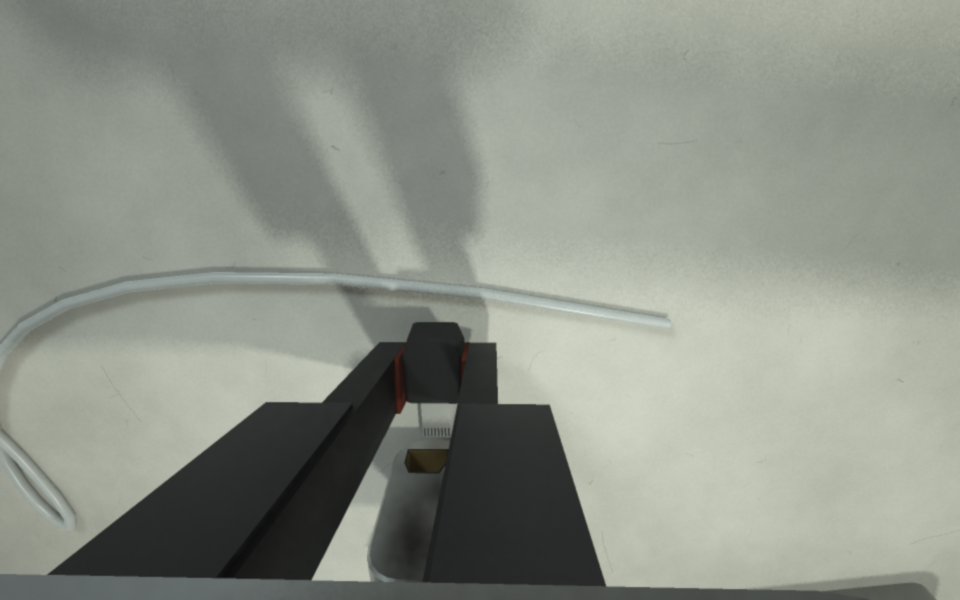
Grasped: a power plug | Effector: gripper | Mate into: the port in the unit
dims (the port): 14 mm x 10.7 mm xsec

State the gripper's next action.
Shift the power plug 5.2 mm left. Then guide it straight in.
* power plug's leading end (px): x=438, y=427
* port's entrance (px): x=426, y=460
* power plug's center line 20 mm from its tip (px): x=436, y=378
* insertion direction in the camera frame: [0.01, 0.93, 0.38]
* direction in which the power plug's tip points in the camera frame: [0.01, 0.93, 0.38]
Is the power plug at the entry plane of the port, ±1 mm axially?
no
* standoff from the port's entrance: 14.0 mm
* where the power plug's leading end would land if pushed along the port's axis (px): x=440, y=459
